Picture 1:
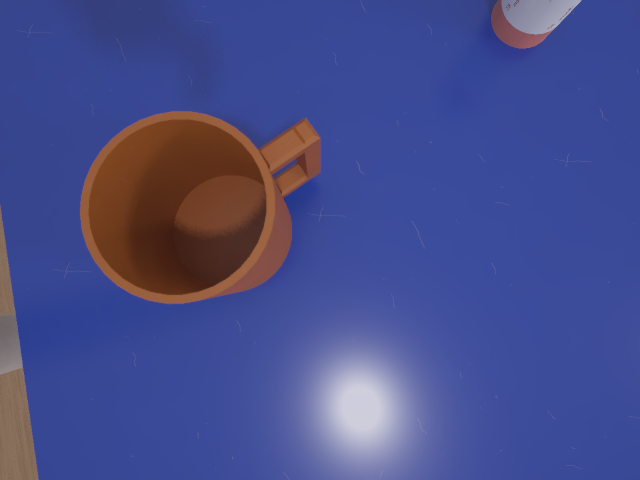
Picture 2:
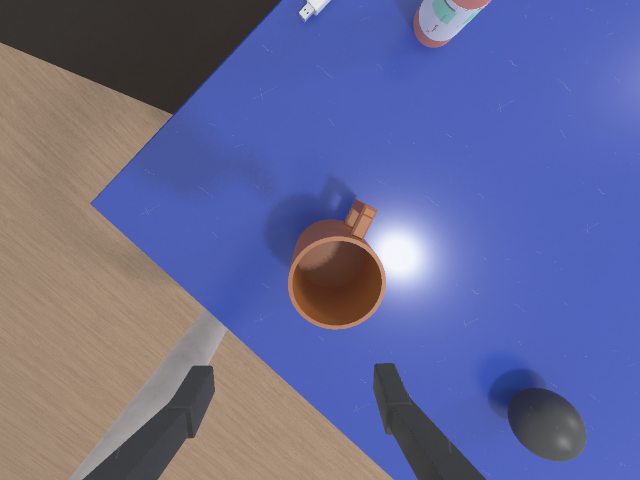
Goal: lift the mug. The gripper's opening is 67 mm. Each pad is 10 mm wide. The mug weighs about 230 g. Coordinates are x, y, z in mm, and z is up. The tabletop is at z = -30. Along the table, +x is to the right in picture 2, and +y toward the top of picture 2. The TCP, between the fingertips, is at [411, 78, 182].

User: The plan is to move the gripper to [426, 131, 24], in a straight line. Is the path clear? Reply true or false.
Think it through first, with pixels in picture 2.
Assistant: Path of the gripper's tip: [294, 377] to [319, 209]
Height above the table: 212 mm to 54 mm
After 142 mm, a finger hits the mug at [368, 215].
Answer: false

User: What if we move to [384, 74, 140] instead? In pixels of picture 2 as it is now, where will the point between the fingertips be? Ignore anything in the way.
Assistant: [249, 335]

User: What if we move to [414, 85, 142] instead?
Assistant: [302, 318]
